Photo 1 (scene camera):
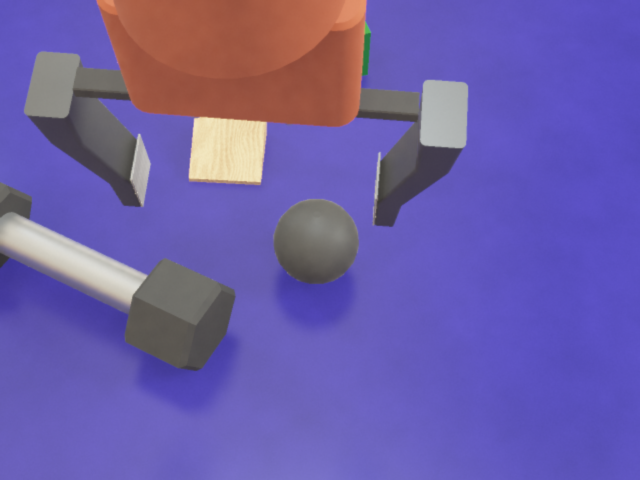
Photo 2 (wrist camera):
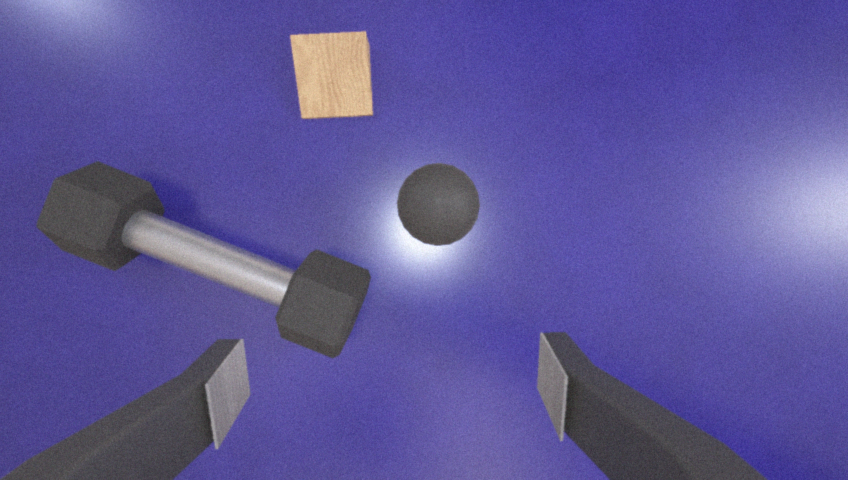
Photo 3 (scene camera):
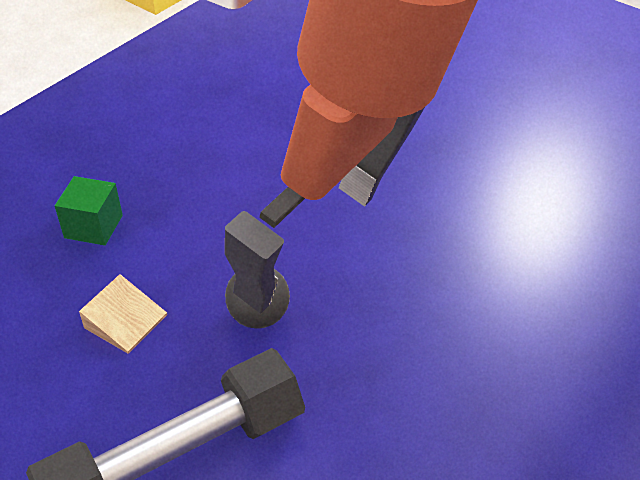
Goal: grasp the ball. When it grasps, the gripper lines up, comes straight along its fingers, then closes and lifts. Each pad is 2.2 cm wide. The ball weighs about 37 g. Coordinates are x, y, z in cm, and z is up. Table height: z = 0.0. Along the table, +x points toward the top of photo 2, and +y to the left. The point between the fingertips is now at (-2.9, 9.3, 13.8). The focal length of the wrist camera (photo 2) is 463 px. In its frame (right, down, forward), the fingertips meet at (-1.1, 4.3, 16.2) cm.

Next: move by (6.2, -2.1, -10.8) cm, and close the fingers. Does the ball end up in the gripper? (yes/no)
yes

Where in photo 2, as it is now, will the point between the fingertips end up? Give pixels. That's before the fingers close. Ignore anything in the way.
(439, 206)
